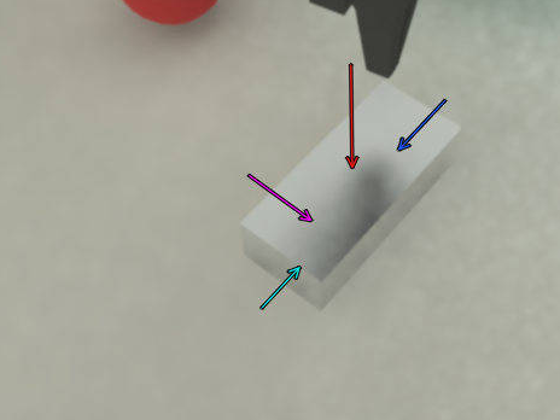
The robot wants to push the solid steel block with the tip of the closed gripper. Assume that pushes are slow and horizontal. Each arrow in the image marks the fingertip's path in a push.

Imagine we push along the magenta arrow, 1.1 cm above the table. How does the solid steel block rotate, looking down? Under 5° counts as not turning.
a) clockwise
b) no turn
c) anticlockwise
c
